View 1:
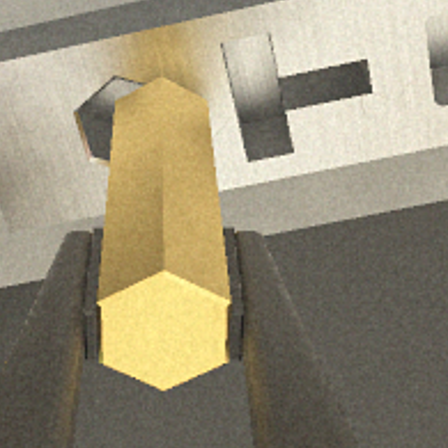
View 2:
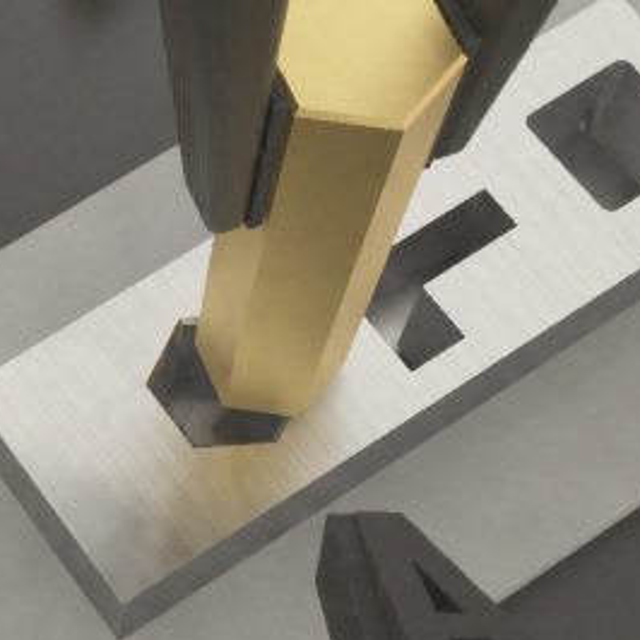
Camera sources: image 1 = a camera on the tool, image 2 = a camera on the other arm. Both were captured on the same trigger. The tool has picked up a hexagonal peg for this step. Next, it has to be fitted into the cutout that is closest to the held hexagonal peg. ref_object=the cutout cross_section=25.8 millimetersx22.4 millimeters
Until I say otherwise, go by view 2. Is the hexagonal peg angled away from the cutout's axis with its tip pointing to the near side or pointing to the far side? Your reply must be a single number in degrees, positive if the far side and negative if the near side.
-0.2

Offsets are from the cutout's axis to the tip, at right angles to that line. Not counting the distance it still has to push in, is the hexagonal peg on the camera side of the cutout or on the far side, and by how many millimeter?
On the far side, 6 mm.

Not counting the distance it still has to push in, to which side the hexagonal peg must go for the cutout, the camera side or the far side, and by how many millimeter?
To the camera side, 6 mm.

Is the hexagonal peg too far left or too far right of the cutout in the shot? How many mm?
Right, 6 mm

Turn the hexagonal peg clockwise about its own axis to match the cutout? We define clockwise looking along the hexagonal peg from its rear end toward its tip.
no

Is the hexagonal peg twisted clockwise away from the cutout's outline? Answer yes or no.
Yes
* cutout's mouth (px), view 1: (129, 126)
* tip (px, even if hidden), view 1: (161, 122)
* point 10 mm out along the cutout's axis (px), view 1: (127, 146)
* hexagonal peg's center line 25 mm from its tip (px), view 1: (162, 174)
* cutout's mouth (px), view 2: (228, 379)
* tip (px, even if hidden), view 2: (268, 355)
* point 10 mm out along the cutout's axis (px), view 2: (234, 351)
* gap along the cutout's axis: 0 mm
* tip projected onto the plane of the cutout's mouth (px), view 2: (268, 356)
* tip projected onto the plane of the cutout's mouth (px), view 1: (161, 121)
